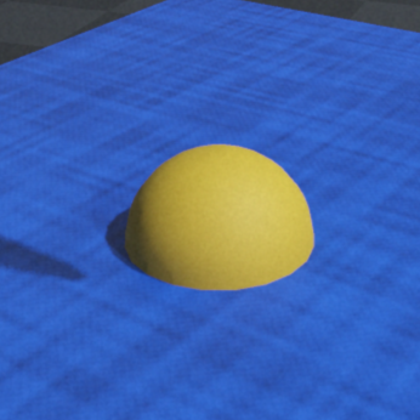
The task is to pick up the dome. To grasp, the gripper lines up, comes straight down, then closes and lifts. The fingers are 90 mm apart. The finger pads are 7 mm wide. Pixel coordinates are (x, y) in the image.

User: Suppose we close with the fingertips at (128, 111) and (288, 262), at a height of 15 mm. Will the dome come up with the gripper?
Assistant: No.
